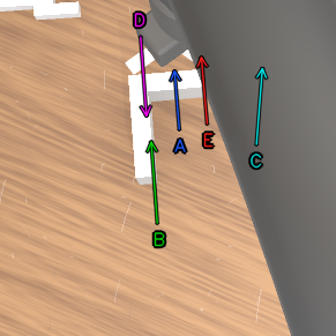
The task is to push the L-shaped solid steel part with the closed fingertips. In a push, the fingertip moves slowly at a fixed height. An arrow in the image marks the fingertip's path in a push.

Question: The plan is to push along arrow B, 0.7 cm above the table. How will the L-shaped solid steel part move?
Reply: It slides, and turns clockwise by about 15° (seen from above).
